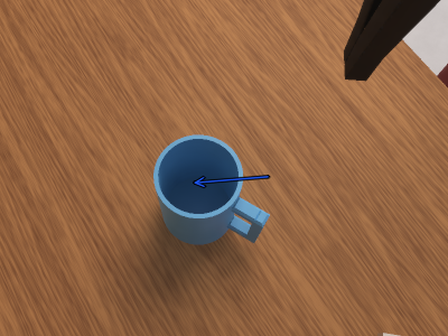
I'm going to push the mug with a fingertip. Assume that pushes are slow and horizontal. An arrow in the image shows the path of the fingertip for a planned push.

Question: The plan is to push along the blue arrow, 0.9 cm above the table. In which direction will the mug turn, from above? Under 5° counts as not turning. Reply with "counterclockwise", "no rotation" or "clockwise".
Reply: counterclockwise
